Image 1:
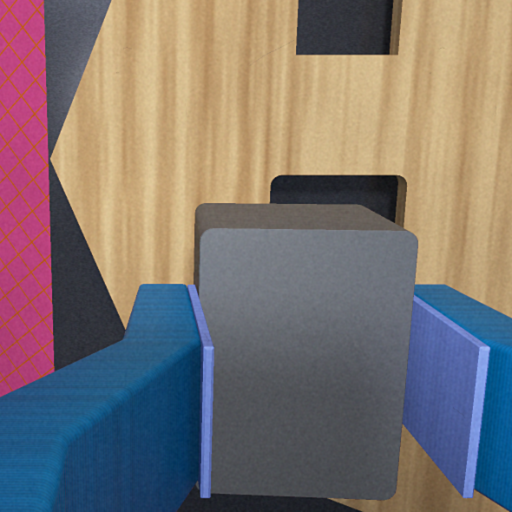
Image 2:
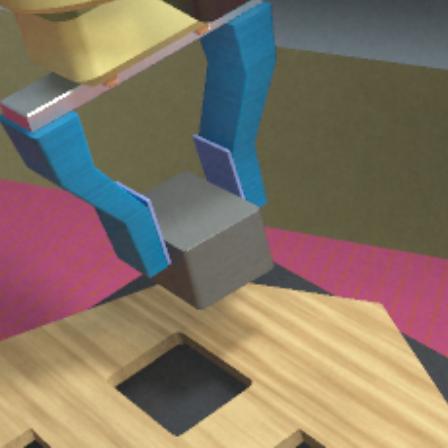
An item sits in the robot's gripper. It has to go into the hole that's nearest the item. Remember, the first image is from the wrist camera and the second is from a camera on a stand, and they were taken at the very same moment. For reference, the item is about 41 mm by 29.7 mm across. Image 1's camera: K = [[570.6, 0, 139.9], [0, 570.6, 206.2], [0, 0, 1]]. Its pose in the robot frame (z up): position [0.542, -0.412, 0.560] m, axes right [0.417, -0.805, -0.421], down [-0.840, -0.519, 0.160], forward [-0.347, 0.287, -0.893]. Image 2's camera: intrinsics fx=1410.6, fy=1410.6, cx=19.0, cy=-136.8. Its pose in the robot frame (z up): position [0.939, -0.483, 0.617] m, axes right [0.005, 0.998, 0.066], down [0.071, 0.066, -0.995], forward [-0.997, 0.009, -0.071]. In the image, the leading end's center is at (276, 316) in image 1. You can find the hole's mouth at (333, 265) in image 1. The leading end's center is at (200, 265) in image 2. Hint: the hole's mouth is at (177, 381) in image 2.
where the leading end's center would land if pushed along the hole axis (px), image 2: (227, 346)
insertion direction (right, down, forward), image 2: [0.31, 0.91, 0.26]
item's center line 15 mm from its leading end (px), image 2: (189, 224)
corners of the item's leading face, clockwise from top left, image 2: (128, 265), (200, 224), (276, 266), (200, 311)
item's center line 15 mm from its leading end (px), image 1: (293, 352)
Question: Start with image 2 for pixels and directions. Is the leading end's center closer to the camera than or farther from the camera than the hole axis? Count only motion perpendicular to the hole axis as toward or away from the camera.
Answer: farther
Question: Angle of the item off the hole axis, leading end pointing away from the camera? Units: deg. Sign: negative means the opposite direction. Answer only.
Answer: -1
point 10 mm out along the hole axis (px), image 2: (168, 355)
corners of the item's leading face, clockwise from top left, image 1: (194, 202), (368, 204), (352, 424), (191, 418)
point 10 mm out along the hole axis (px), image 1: (349, 278)
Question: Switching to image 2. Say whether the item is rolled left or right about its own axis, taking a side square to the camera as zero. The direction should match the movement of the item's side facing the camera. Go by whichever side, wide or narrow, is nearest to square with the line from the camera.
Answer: right
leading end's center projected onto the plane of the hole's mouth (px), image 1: (244, 267)
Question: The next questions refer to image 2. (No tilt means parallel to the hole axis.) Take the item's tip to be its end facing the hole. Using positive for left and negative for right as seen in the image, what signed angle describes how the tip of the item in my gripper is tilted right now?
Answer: 3°
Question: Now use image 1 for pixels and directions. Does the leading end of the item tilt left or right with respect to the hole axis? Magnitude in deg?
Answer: 3 degrees right
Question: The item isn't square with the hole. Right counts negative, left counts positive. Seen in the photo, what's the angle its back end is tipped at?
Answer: 3°
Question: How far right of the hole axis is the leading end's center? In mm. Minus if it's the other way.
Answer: -20.6
